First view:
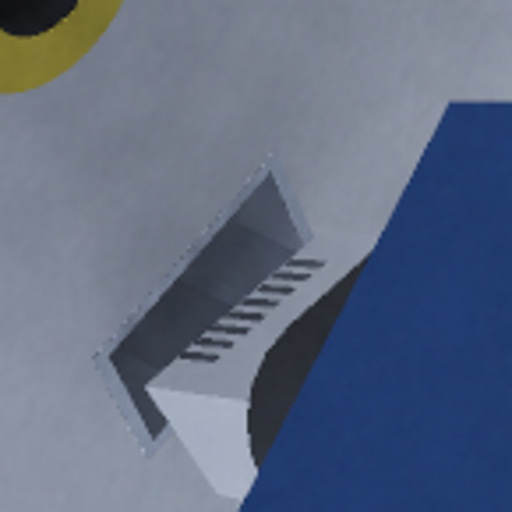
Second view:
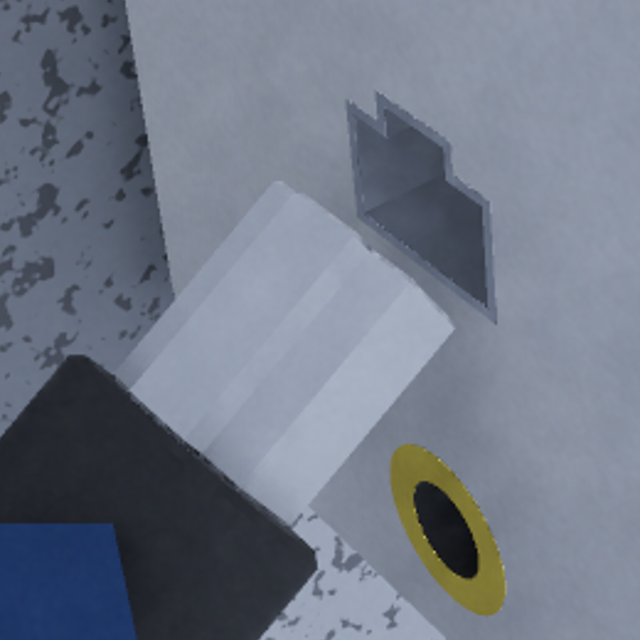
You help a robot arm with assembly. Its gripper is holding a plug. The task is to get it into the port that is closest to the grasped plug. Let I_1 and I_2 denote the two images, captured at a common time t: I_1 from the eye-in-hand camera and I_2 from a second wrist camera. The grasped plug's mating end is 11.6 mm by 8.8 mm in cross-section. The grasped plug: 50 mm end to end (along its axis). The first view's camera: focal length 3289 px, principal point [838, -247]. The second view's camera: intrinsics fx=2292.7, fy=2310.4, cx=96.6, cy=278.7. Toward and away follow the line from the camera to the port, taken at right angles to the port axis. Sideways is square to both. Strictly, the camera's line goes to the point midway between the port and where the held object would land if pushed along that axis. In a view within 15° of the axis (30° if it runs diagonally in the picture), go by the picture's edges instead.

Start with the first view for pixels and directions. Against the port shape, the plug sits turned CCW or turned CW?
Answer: CW

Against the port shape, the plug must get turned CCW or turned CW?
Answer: CCW

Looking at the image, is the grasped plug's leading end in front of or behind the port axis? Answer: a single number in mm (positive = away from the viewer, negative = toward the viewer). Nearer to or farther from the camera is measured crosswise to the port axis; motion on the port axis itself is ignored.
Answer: 0

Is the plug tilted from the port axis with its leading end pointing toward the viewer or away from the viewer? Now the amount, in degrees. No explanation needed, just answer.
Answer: Away, 29.5 degrees
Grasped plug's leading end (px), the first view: [267, 361]
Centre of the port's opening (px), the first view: [211, 305]
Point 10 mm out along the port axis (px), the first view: [364, 383]
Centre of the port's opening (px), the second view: [420, 209]
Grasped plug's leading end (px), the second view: [366, 250]
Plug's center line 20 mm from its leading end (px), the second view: [142, 519]
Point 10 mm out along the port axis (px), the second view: [278, 280]
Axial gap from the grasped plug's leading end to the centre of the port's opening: 5 mm
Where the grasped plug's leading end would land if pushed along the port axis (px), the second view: [432, 217]
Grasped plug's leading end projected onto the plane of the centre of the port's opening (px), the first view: [196, 324]
